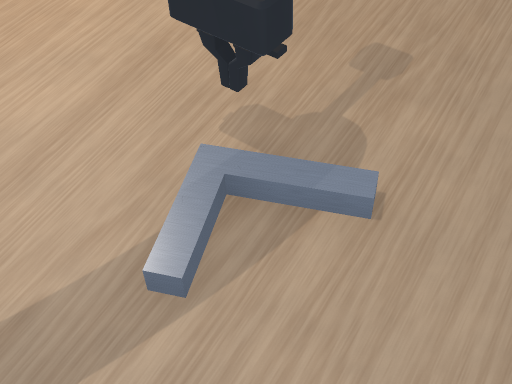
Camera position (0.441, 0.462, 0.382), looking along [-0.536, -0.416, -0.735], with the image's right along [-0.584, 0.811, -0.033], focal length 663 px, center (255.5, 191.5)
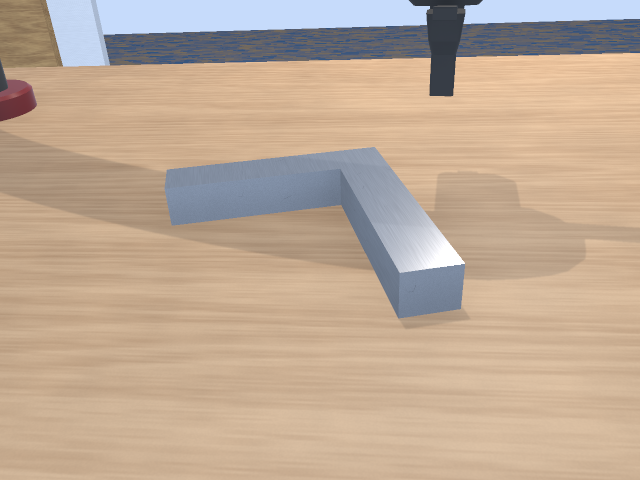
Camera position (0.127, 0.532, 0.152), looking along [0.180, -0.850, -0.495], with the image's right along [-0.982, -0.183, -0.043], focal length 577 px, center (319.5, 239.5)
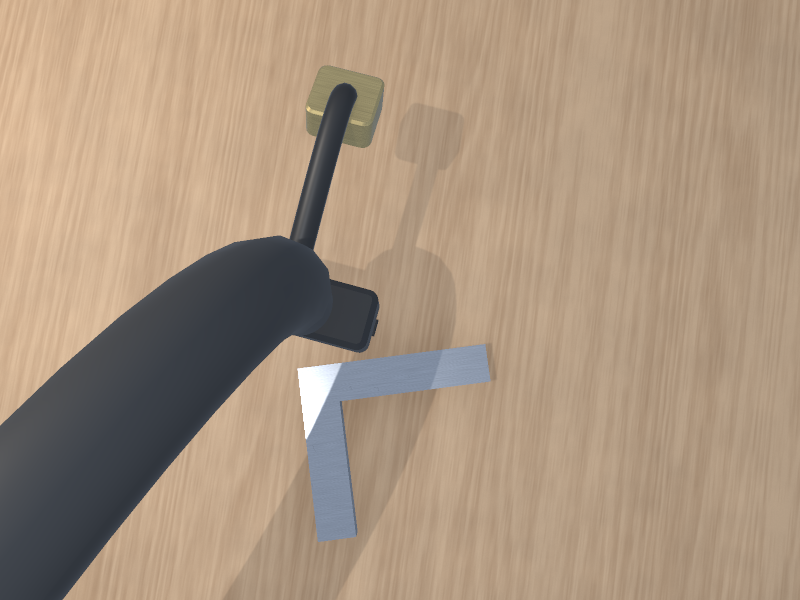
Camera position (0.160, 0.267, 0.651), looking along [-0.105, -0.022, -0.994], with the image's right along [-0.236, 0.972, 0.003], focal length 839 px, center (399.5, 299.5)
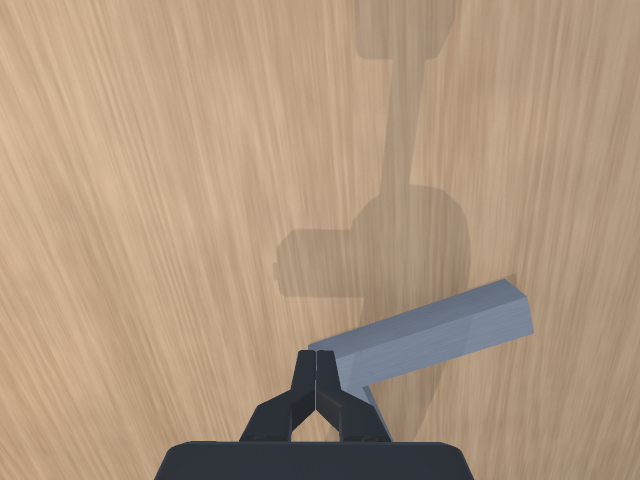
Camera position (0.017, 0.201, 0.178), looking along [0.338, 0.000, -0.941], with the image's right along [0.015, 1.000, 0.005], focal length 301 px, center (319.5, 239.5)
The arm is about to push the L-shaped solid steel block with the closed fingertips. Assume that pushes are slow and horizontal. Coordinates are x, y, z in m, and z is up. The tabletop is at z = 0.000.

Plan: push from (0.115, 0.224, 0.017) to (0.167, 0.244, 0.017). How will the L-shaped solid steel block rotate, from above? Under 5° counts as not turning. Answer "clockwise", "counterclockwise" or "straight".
straight
